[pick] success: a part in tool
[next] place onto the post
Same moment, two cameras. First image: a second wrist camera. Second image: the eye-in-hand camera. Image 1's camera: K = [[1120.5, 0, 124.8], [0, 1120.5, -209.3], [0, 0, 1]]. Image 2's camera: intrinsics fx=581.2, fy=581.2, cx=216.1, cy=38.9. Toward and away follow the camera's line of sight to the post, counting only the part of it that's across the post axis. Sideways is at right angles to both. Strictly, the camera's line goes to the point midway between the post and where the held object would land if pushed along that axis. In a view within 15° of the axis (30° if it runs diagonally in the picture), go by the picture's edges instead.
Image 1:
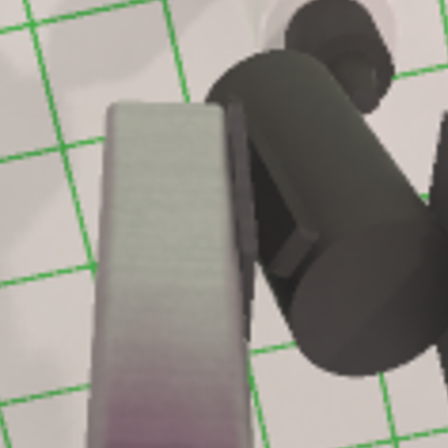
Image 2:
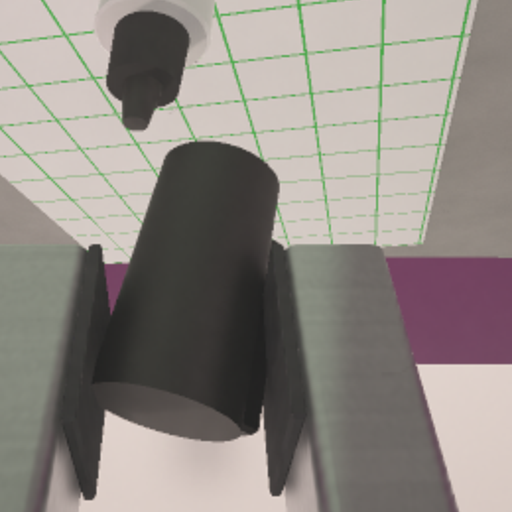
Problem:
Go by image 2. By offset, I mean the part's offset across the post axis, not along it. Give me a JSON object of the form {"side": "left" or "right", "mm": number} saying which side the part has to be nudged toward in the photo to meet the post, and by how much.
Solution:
{"side": "left", "mm": 12.8}
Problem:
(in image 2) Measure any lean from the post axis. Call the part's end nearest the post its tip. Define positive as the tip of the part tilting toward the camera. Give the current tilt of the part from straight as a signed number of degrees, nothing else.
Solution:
-3
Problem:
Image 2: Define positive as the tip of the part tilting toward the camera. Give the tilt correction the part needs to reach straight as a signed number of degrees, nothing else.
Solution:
3
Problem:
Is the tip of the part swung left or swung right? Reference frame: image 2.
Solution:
It's swung right.
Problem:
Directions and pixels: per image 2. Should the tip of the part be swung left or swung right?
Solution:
It should be swung left.
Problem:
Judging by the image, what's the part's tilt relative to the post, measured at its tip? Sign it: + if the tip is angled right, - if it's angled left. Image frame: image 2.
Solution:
9°
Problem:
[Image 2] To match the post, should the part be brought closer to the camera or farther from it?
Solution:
Closer
